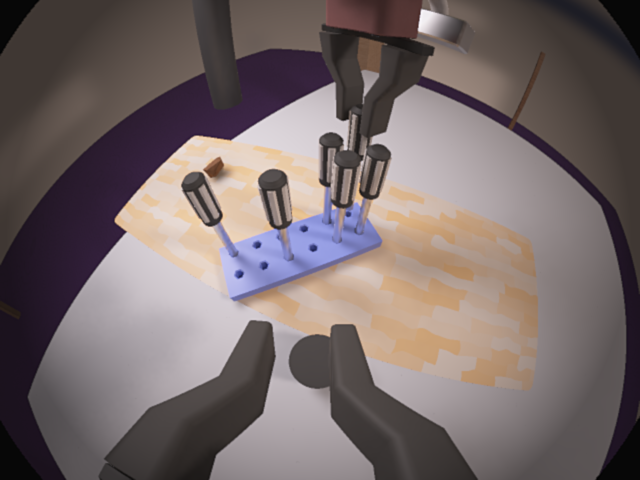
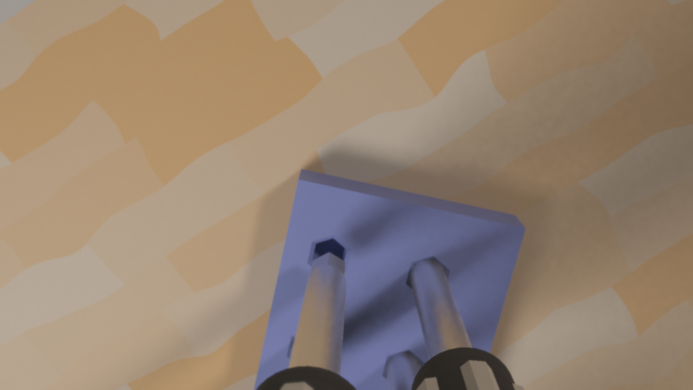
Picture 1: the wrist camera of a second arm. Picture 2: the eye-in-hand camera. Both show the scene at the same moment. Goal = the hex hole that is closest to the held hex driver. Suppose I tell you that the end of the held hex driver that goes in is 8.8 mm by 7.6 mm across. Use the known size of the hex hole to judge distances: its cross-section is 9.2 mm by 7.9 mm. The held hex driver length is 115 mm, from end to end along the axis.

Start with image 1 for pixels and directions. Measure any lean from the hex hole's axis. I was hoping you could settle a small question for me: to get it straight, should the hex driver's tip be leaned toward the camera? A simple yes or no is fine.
No
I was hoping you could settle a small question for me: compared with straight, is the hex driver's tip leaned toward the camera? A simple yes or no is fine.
Yes
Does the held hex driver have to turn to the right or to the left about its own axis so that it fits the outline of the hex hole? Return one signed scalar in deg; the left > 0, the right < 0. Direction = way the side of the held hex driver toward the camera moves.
11.0
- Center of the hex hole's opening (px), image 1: (348, 213)
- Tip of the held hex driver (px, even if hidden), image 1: (349, 208)
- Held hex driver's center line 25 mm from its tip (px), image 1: (351, 191)
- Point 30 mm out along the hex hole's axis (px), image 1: (351, 195)
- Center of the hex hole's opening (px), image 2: (329, 256)
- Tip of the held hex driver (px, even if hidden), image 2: (328, 269)
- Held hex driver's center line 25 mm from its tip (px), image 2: (323, 309)
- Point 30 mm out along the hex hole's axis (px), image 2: (326, 302)
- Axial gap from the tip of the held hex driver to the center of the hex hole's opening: 9.3 mm
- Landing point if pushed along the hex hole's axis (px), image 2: (329, 256)
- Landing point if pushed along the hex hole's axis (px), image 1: (348, 213)
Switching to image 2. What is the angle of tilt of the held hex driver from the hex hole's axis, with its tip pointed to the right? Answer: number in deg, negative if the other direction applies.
1.5
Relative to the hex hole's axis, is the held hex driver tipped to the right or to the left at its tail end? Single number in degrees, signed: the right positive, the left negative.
-1.5
